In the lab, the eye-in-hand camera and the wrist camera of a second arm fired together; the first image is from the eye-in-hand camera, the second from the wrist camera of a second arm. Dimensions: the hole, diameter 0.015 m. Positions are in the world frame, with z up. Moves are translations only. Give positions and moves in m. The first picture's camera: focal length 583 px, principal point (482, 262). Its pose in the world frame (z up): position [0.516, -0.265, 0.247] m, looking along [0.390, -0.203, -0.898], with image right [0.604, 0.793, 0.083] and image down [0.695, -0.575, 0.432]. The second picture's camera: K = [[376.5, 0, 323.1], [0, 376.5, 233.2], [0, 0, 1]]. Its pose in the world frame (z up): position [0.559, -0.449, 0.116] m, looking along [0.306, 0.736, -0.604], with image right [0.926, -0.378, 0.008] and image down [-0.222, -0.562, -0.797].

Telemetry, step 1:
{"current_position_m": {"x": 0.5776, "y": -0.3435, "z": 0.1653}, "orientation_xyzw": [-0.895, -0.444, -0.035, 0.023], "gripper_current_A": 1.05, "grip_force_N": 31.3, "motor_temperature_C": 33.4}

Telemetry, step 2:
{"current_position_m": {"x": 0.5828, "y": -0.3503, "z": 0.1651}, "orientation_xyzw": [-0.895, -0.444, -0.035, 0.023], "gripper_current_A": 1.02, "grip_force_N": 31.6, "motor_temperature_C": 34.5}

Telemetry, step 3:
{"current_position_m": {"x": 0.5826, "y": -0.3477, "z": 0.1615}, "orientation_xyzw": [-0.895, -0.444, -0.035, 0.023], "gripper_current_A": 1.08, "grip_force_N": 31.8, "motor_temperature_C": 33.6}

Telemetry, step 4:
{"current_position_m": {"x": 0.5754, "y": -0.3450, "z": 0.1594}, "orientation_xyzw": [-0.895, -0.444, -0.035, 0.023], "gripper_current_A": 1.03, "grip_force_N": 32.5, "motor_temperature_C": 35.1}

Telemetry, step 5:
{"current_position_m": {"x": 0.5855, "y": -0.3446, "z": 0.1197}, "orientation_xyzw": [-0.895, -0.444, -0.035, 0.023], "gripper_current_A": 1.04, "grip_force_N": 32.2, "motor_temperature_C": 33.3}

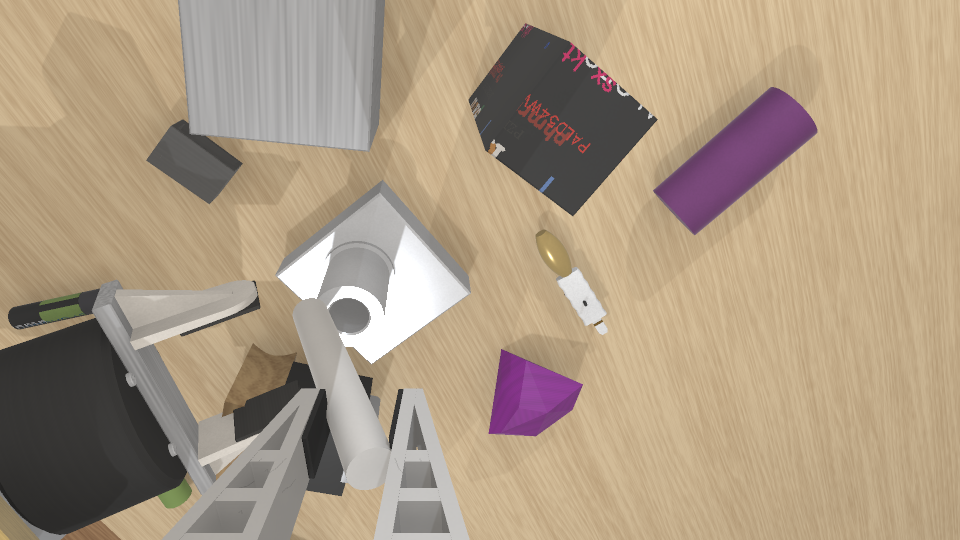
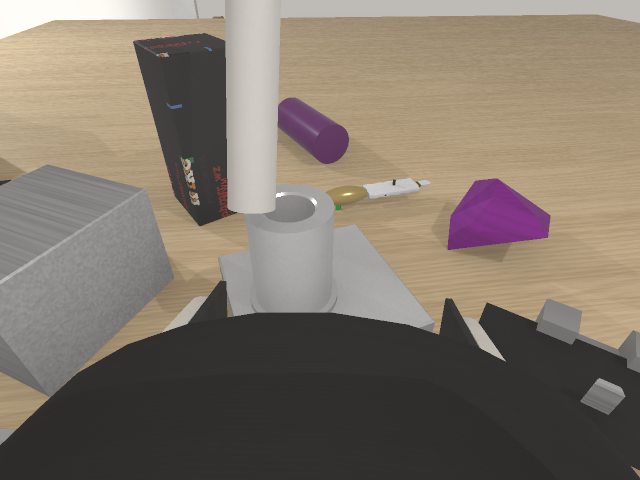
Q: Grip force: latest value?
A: 32.2 N

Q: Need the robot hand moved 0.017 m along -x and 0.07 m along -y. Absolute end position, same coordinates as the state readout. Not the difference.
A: {"x": 0.5685, "y": -0.4146, "z": 0.1197}

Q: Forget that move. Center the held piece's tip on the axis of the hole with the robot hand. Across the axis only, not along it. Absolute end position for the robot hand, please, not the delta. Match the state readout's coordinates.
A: {"x": 0.5975, "y": -0.3384, "z": 0.1197}

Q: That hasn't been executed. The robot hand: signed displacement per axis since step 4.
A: {"x": 0.0101, "y": 0.0004, "z": -0.0397}
